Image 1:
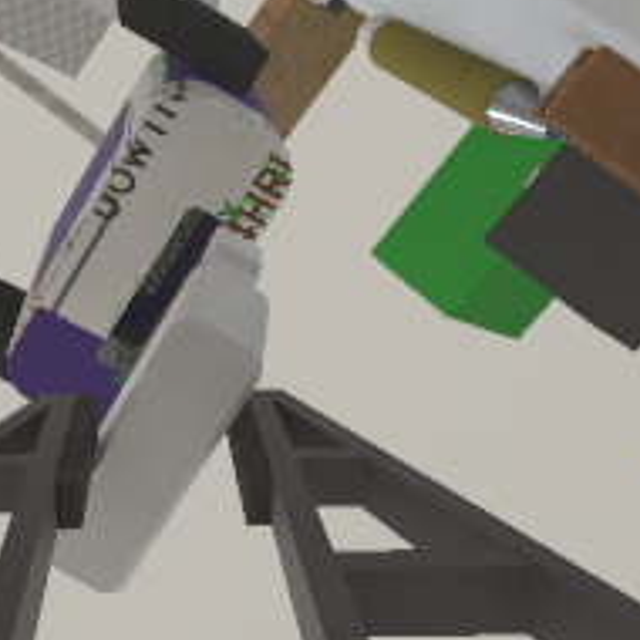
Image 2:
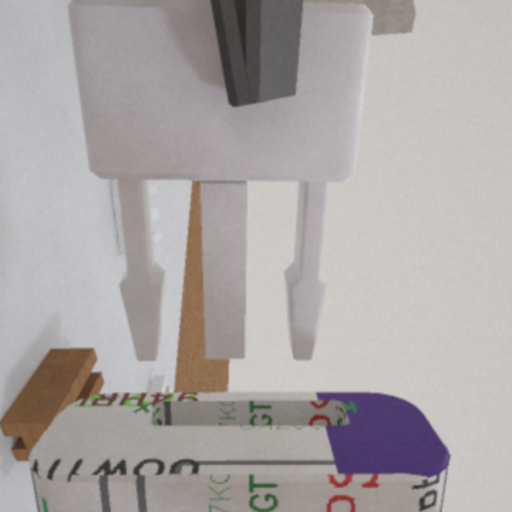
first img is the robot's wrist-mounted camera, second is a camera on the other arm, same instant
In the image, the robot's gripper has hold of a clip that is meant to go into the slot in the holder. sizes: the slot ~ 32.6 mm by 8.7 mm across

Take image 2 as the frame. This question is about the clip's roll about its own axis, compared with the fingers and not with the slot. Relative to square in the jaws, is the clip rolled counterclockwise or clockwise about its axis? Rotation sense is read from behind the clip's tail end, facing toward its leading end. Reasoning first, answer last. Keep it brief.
Across its leading end, its midline runs from (140, 349) to (309, 348)
Square in the fingers, that would run from (145, 372) to (293, 328)
So it's rolled about 30° clockwise
=> Clockwise
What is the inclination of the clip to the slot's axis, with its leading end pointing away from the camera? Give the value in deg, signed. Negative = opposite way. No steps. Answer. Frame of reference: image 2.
10
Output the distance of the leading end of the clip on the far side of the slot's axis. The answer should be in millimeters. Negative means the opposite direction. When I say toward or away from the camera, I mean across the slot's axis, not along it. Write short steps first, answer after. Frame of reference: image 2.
Image 2: leading end at (225, 348), slot at (249, 412)
Image 1: leading end at (196, 312), slot at (163, 295)
Let g be the gap along the axis, d the offset away from image 2's camera, and s the offset to the right in image 2
s ≈ -3.9 mm
In image 2 it looks 10.7 mm out along the axis: 0.88 g + 0.48 d + 0.01 s = 10.7
In image 1 it looks 5.2 mm across the axis (right is positive): 0.88 d - 0.48 s = 5.2
Solving: g = 10.1 mm, d = 3.8 mm
=> 3.8
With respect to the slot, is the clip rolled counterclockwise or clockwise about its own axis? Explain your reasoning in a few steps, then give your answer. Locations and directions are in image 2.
Across its leading end, its midline runs from (140, 349) to (309, 348)
Matched to the slot, that would run from (140, 347) to (309, 350)
So it's rolled about 3° counterclockwise
=> Counterclockwise
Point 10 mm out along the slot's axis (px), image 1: (163, 320)
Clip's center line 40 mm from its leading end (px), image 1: (155, 432)
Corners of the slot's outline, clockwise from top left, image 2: (157, 400), (341, 400), (351, 425), (147, 426)
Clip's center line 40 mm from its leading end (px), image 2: (223, 82)
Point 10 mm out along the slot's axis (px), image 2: (249, 357)
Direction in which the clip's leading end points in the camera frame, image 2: [-0.02, 0.88, 0.48]
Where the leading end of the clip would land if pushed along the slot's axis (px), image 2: (226, 402)
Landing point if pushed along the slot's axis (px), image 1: (194, 286)
